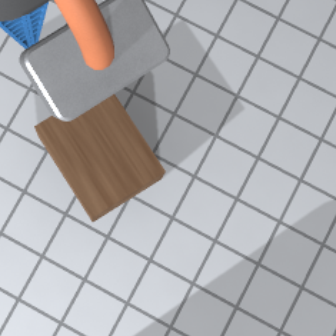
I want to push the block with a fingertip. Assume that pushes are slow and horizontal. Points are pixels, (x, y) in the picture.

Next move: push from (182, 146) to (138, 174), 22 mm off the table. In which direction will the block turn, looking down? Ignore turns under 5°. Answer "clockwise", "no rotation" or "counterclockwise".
clockwise
